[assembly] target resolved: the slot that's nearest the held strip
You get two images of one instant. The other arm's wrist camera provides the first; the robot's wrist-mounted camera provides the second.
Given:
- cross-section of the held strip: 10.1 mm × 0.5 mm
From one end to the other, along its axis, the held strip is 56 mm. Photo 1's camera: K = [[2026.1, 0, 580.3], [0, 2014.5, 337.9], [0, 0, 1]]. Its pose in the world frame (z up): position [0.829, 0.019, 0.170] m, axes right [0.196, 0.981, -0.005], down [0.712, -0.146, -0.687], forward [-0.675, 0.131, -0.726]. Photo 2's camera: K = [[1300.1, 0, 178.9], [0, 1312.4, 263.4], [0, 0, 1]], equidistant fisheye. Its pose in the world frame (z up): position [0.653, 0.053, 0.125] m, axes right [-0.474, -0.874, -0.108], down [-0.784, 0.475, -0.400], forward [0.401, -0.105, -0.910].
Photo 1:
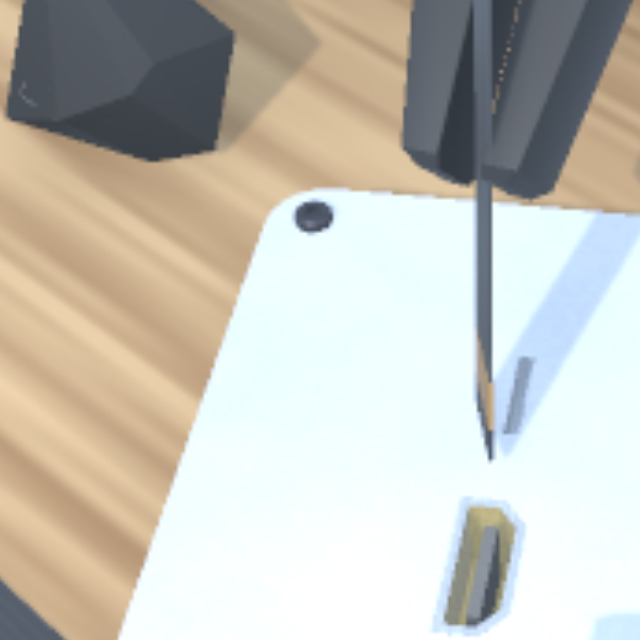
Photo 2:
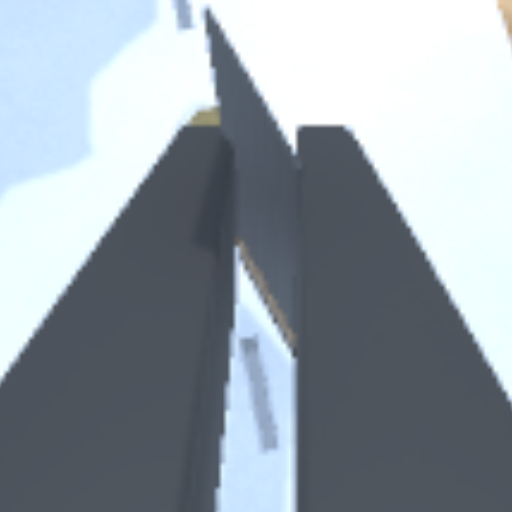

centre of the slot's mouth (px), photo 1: [518, 392]
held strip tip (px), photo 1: [484, 429]
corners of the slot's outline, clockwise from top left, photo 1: [519, 354], [532, 356], [516, 432], [503, 431]
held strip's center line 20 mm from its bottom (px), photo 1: [483, 269]
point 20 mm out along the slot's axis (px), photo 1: [512, 258]
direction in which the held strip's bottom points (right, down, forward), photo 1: [-0.02, 0.80, 0.59]
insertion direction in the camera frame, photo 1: [0.01, 0.69, 0.73]
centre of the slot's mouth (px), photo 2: [259, 391]
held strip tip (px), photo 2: [268, 307]
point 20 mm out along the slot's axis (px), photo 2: [246, 311]
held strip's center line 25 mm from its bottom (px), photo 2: [263, 239]
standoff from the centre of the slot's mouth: 0.2 cm
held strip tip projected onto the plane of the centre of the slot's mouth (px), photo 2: [269, 315]
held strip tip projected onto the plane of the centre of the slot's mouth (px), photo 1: [485, 441]
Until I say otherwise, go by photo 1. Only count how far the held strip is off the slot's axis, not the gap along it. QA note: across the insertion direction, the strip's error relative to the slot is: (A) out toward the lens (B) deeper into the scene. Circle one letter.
A
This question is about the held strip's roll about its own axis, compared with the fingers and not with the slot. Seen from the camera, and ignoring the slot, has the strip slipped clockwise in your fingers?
No
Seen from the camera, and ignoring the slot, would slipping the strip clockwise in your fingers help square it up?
Yes
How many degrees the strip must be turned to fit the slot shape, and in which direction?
17° clockwise
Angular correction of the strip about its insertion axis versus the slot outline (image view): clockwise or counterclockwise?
clockwise
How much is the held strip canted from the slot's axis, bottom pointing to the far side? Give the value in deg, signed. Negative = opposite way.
-10
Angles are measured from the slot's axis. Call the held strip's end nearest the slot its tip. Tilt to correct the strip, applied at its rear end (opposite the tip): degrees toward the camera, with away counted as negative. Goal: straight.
10°
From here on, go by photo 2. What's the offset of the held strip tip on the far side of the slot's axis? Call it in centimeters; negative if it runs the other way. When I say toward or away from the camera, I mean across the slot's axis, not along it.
0.7
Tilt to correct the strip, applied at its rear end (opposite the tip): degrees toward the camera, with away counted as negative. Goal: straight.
-10°
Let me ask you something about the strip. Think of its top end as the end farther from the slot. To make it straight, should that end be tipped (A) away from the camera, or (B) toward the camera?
A
